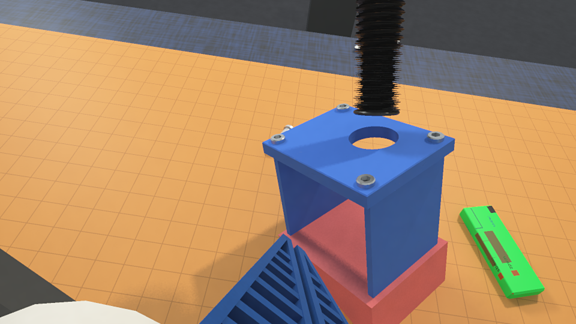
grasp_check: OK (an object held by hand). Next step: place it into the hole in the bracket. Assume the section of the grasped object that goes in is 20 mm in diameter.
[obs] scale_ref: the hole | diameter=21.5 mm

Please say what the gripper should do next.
Tilt the object's tail end 3° left and 19° to the near side, pivoting on its tip. Move the object 1.4 mm left. Then push it straight in.
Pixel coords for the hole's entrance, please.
(373, 137)
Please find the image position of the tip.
(376, 114)
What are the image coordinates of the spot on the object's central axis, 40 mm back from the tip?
(379, 14)
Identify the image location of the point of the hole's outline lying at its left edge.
(348, 138)
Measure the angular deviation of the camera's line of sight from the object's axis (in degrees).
85°
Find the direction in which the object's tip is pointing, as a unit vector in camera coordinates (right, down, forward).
[0.01, 0.98, 0.21]
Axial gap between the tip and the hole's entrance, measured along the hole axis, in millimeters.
10.9 mm
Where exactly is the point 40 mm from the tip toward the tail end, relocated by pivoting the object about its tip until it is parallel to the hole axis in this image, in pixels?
(373, 15)
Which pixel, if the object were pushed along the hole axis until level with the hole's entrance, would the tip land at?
(376, 136)
